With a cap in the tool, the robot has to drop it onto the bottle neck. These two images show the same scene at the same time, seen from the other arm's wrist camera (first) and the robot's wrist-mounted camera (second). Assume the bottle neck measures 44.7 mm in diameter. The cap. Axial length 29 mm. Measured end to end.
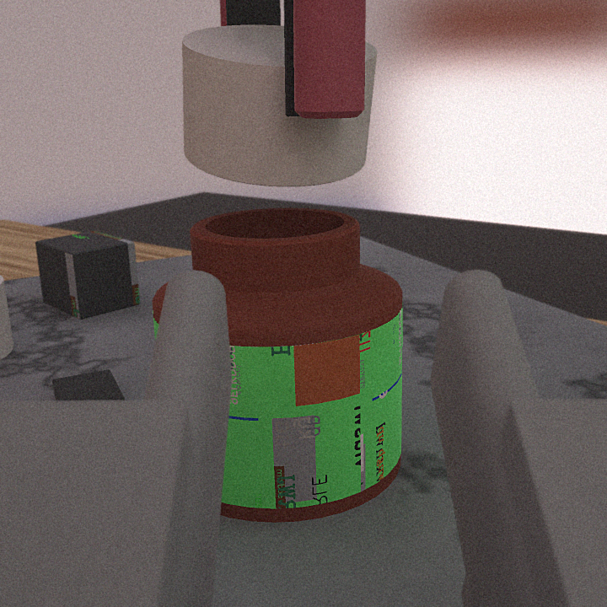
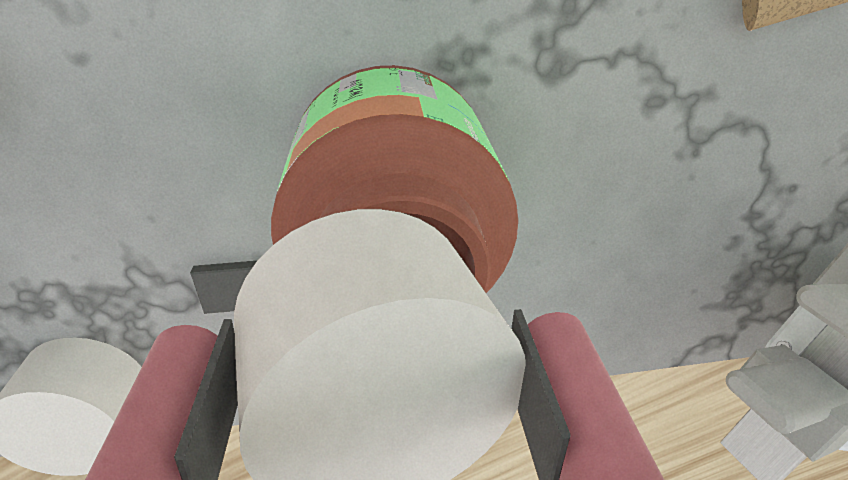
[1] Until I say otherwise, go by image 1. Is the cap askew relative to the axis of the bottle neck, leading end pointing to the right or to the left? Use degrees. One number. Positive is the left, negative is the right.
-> 5
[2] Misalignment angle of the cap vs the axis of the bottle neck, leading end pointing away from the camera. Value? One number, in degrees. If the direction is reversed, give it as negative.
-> 13
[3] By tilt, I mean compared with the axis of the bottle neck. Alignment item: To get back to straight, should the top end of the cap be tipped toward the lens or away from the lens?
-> The top end should be tipped 13° away from the lens.
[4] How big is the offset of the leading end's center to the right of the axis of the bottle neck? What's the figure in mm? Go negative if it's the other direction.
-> 1
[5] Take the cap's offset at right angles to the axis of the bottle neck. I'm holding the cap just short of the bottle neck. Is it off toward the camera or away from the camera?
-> It's off away from the camera.
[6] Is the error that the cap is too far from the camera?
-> Yes
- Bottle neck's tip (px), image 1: (274, 222)
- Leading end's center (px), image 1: (275, 153)
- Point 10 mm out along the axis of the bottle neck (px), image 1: (273, 185)
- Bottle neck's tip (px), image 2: (400, 278)
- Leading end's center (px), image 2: (357, 312)
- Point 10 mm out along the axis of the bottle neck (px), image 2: (403, 304)
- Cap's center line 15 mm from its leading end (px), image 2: (374, 360)
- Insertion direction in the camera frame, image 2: [-0.09, -0.53, 0.84]
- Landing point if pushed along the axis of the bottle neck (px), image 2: (358, 266)
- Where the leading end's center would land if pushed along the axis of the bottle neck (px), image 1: (277, 214)
